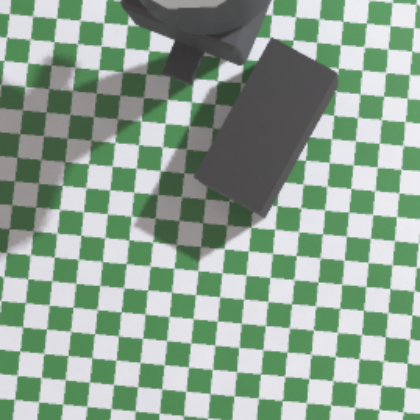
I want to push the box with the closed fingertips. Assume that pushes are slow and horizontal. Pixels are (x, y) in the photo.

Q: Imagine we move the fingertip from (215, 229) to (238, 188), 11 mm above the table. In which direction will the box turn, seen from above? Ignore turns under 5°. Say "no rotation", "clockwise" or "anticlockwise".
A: no rotation
